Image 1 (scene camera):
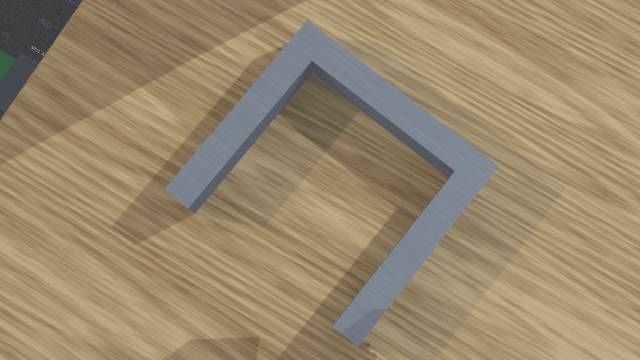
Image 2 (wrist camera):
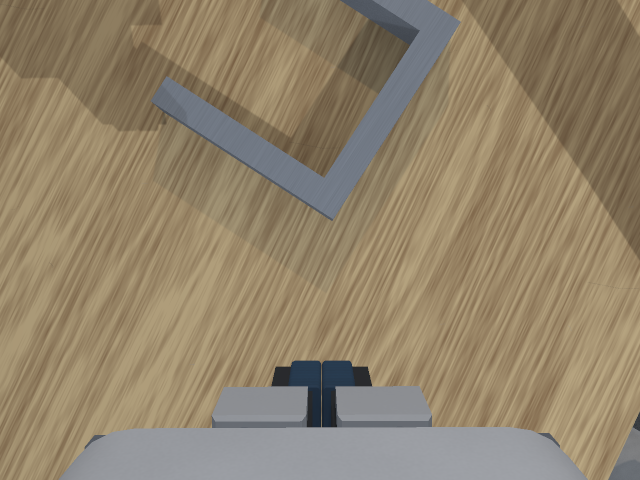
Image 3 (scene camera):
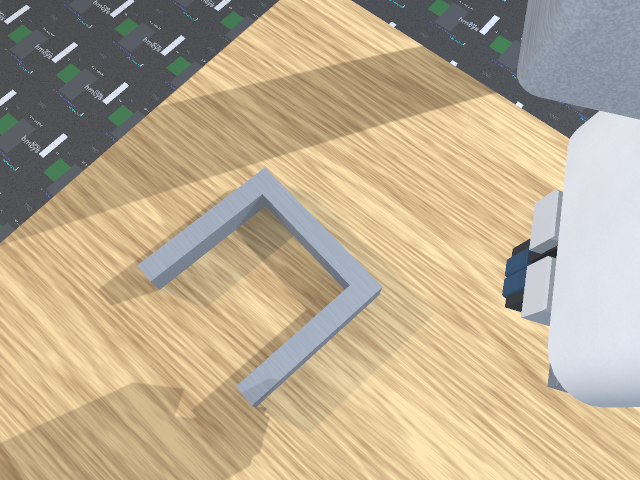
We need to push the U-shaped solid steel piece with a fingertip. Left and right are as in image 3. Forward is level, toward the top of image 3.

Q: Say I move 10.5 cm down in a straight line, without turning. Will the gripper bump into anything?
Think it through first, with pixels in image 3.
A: Path of the gripper's tip: [525, 284] to [464, 329]
Height above the table: 9.6 cm to -0.9 cm
After 9.5 cm, a finger hits the table at [483, 333].
Answer: Yes
